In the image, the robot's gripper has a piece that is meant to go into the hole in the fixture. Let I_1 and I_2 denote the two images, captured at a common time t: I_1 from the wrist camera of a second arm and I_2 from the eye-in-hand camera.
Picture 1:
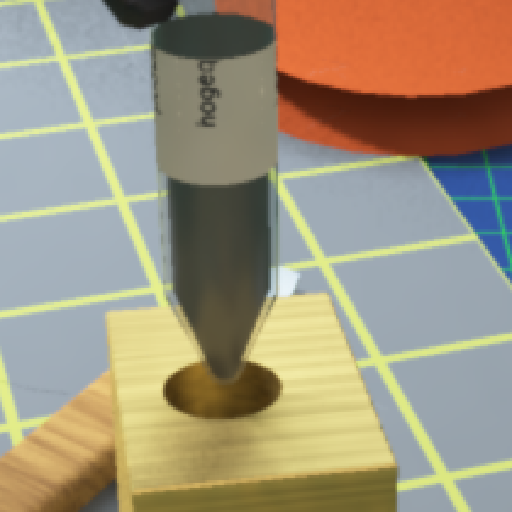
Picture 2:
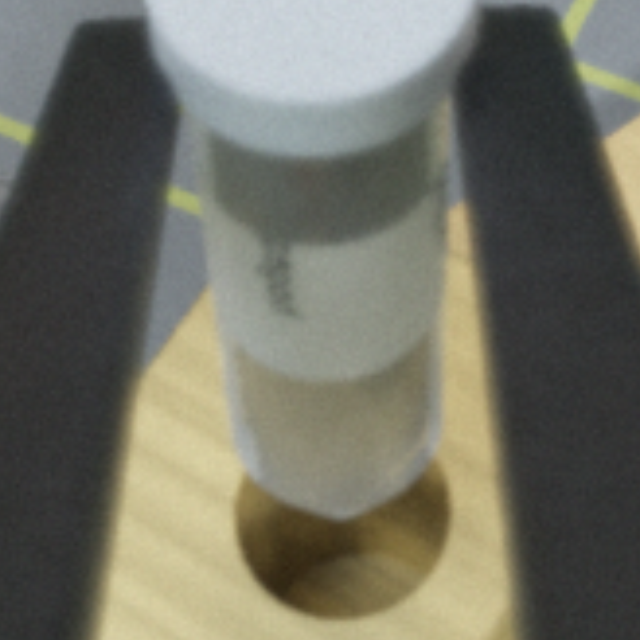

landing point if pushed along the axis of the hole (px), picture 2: [342, 504]
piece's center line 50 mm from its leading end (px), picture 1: [213, 55]
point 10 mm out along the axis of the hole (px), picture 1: [220, 328]
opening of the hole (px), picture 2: [342, 511]

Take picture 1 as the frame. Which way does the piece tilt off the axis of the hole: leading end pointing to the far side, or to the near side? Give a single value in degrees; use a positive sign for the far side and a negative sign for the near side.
3

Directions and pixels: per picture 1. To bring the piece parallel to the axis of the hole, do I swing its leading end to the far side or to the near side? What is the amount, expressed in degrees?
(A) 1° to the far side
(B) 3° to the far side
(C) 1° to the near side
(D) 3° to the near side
D
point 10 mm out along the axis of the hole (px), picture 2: [335, 459]
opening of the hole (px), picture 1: [222, 388]
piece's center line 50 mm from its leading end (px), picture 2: [322, 155]
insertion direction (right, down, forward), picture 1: [0.01, 0.89, 0.46]
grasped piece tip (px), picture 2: [341, 493]
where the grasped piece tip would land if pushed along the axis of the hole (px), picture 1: [225, 389]
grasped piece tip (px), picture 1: [224, 377]

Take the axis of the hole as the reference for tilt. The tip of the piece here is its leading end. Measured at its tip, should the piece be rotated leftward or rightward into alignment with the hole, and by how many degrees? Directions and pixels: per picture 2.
Rightward, 2°

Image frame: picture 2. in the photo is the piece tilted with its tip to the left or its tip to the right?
left
